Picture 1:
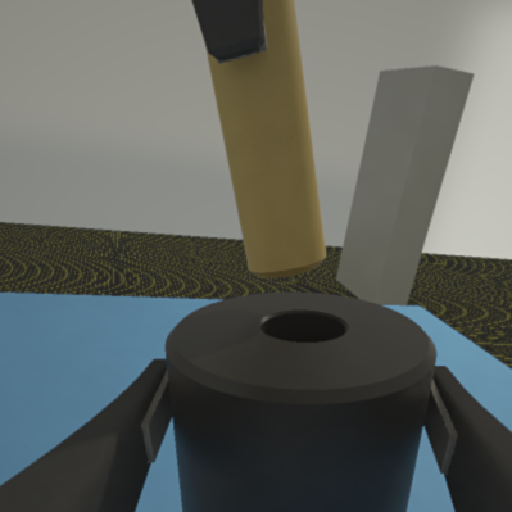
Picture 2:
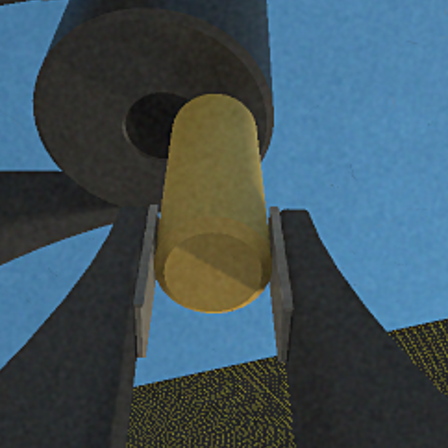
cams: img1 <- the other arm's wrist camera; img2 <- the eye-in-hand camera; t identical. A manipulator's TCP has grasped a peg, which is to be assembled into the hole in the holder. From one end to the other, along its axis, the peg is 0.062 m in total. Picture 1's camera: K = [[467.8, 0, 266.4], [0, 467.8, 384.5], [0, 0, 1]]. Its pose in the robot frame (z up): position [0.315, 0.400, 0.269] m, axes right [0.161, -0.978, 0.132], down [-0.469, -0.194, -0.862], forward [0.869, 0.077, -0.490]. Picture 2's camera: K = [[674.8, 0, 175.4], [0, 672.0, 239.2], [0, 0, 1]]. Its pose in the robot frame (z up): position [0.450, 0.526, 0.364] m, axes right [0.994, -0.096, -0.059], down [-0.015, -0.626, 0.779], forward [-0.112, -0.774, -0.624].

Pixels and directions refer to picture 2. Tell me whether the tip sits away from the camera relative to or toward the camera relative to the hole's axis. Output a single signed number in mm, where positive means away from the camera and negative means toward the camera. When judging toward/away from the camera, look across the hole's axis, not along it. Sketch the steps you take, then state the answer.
Picture 2: tip at (214, 130), hole at (164, 128)
Picture 1: tip at (288, 269), hole at (303, 324)
Let g be the gap along the axis, d the offset away from picture 2's camera, and s the offset to the right in picture 2
s ≈ 13.1 mm
In picture 2 it looks -1.3 mm out along the axis: 0.57 g + 0.82 d - 0.05 s = -1.3
In picture 1 it looks 14.8 mm out along the axis: 0.93 g - 0.08 d + 0.35 s = 14.8
Solving: g = 10.3 mm, d = -7.9 mm
Answer: -7.9

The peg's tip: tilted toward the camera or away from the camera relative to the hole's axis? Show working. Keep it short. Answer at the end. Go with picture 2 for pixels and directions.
Tip at (214, 130)
50 mm back along its center line: (213, 236)
If it were straight, that would be at (207, 274)
The difference has a component of 34.8 px toward the camera
At about 3.6 px/mm, that's 34.8 / 3.6 = 9.7 mm
Its back end leans asin(9.7 / 50) = 11° that way, so its tip points away from the camera
Answer: away

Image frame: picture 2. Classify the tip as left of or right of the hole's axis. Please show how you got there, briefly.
Tip at (214, 130), hole at (164, 128)
Gap along the axis ≈ 10.3 mm
Pushed straight in, it lands at (215, 108)
Its miss has a component of 48.8 px right
Scale that way ≈ 3.73 px/mm
Offset = 48.8 / 3.73 = 13.1 mm
Answer: right
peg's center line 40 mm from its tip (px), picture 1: (261, 101)
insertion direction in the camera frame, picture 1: [-0.01, 0.88, 0.47]
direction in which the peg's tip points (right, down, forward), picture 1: [0.18, 0.89, 0.41]
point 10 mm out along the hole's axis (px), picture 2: (161, 150)
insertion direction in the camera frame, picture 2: [0.07, -0.69, 0.72]
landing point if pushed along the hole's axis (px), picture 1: (287, 305)
